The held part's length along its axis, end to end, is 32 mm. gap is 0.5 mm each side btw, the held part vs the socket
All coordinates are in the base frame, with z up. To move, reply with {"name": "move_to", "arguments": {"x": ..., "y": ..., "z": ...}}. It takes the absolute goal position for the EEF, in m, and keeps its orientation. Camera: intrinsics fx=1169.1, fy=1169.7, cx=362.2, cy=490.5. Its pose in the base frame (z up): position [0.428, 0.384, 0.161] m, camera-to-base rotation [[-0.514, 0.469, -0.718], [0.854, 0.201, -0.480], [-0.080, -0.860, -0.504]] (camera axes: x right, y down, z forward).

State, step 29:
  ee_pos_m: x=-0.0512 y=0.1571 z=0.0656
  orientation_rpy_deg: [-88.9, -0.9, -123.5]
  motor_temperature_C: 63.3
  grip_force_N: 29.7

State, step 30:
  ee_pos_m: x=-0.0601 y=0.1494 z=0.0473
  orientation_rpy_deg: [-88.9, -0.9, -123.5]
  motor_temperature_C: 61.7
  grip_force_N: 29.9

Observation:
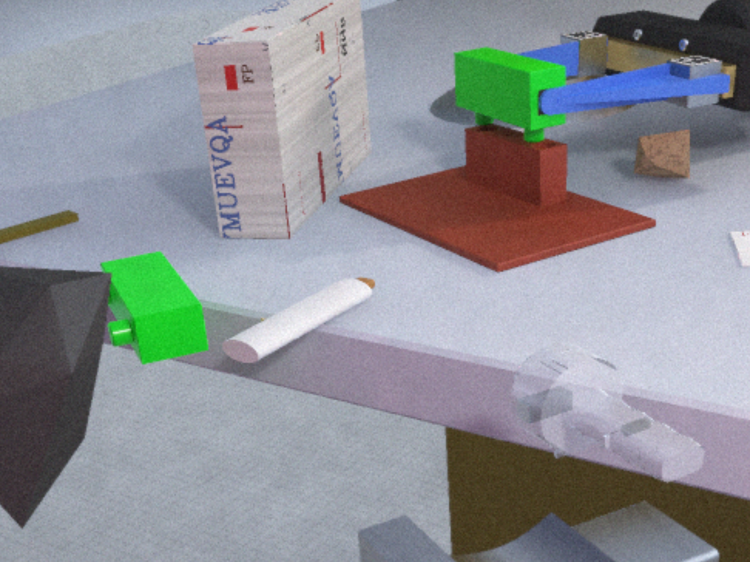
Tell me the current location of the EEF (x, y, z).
x=-0.0601 y=0.1494 z=0.0473
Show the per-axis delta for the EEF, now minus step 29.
x=-0.0089 y=-0.0077 z=-0.0183
